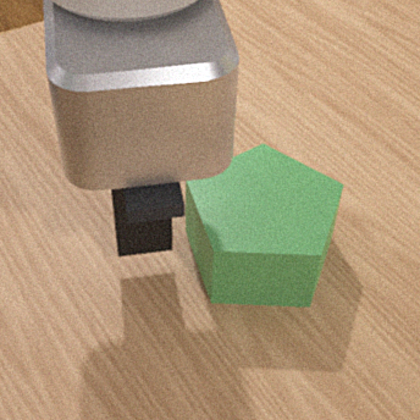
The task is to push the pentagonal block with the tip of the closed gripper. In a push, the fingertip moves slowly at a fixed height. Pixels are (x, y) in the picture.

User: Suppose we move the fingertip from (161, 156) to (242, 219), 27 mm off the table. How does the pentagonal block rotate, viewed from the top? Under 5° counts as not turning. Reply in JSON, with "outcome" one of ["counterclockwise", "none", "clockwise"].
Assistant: {"outcome": "counterclockwise"}
